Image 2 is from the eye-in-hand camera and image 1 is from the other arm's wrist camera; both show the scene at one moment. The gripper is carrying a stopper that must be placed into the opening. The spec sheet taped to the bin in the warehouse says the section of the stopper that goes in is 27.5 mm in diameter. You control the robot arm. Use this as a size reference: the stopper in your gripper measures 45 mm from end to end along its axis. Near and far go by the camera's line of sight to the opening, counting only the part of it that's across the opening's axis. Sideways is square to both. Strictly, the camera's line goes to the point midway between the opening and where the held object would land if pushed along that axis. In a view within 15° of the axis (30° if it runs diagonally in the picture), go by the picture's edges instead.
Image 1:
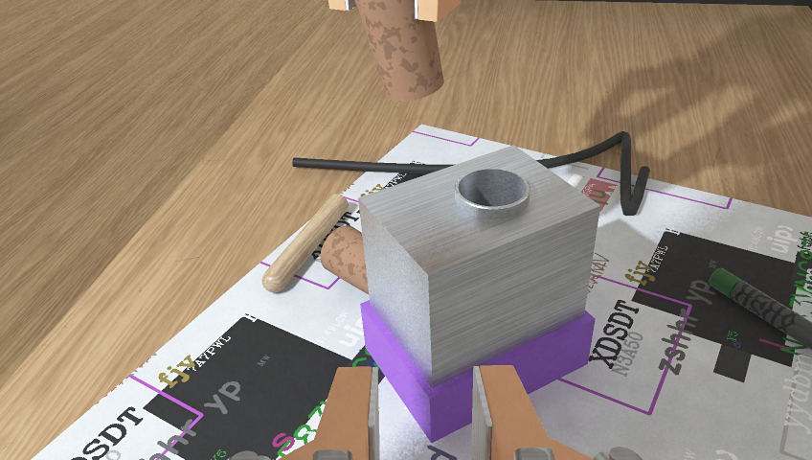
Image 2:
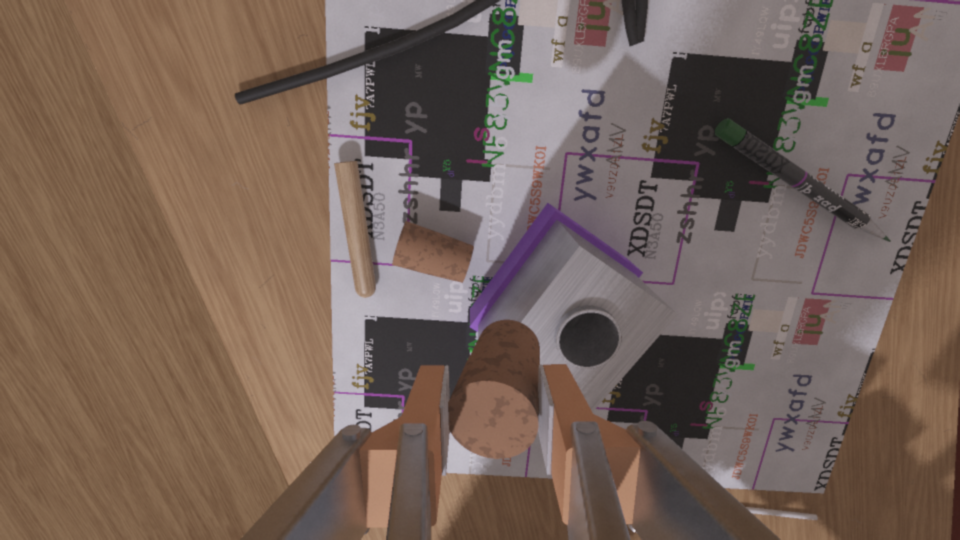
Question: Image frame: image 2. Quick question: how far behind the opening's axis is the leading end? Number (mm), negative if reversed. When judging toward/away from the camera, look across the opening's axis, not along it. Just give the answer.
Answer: -25.9
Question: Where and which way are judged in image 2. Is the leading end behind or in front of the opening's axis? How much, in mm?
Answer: In front, 25.9 mm
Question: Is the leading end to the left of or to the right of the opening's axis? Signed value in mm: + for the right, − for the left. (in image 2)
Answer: -33.7
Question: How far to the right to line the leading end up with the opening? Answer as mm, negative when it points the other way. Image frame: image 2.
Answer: 33.7
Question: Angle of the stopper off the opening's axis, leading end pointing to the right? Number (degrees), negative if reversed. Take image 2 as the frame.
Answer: 11.3
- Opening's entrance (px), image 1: [492, 186]
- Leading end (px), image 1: [415, 87]
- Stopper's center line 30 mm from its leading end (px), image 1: [397, 19]
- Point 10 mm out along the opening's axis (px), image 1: [492, 166]
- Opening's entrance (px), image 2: [589, 340]
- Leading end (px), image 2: [508, 347]
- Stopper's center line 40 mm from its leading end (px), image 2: [493, 410]
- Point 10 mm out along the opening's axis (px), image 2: [594, 349]
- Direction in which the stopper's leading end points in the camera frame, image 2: [0.18, -0.35, 0.92]
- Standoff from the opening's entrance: 32.5 mm
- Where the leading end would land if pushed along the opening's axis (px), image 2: [504, 315]
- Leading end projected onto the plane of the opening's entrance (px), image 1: [418, 153]
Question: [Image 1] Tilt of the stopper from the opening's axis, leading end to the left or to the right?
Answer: Right
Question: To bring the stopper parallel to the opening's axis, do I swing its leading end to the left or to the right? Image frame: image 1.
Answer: Left
